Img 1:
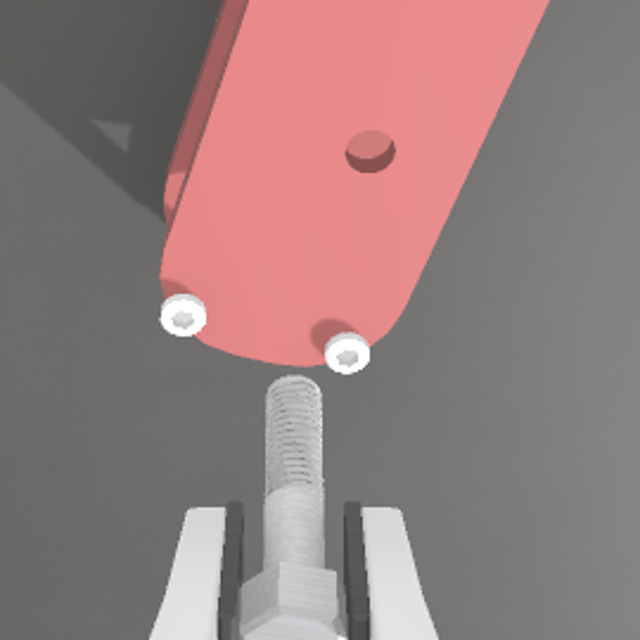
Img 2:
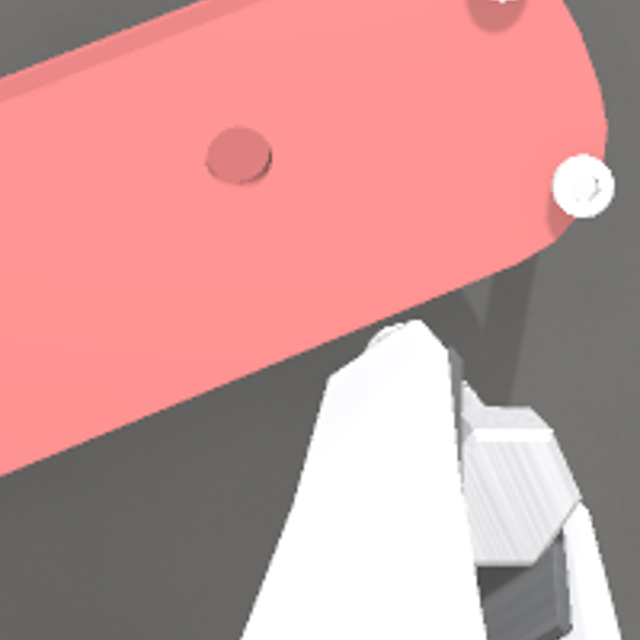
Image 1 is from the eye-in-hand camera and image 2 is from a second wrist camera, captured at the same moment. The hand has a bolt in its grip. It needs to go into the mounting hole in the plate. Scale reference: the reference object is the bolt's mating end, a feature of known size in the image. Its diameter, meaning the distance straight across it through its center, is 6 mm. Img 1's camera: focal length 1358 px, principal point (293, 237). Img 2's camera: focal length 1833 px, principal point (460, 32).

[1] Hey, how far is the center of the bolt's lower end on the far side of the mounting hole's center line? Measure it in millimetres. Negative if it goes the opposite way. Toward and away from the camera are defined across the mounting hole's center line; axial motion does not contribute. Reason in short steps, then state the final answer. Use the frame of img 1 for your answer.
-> Img 1: leading end at (294, 393), mounting hole at (370, 152)
Img 2: leading end at (397, 358), mounting hole at (239, 158)
Let g be the gap along the axis, d the offset away from img 1's camera, and s the offset to the right in img 1
s ≈ -13.0 mm
In img 1 it looks 23.9 mm out along the axis: 0.52 g + 0.85 d + 0.06 s = 23.9
In img 2 it looks 18.7 mm out along the axis: 0.22 g - 0.57 d - 0.79 s = 18.7
Solving: g = 43.9 mm, d = 2.2 mm
Answer: 2.2

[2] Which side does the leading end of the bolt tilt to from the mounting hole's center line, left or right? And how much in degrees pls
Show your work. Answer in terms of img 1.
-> Leading end at (294, 393)
30 mm back along its center line: (294, 630)
If it were straight, that would be at (312, 612)
The difference has a component of 21.4 px left
At about 11.06 px/mm, that's 21.4 / 11.06 = 1.9 mm
Its tail end leans asin(1.9 / 30) = 4° that way, so its leading end points right
Answer: right, 4 degrees

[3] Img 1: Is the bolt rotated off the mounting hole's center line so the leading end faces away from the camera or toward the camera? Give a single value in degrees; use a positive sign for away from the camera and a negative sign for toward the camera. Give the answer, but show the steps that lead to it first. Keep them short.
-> If it were straight, the bolt would be seen about 41° from end-on
It's seen about 46° from end-on
Its tail end leans 46 - 41 = 5° away from the camera, so its leading end points toward the camera
Answer: -5
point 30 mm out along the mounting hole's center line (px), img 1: (396, 283)
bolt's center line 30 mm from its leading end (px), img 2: (501, 493)
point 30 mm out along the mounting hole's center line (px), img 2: (254, 230)
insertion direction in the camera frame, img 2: [-0.16, -0.14, 0.98]
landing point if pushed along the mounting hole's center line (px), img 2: (343, 224)
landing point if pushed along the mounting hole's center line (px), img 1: (276, 178)

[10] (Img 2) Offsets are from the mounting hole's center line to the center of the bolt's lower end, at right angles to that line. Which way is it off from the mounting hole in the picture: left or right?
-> Right

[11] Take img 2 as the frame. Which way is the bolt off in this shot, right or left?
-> It's off to the right.

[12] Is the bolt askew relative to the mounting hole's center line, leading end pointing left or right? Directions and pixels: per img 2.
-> left

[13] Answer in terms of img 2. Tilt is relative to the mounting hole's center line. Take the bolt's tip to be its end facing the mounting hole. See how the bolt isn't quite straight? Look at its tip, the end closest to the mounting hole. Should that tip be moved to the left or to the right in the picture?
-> Right
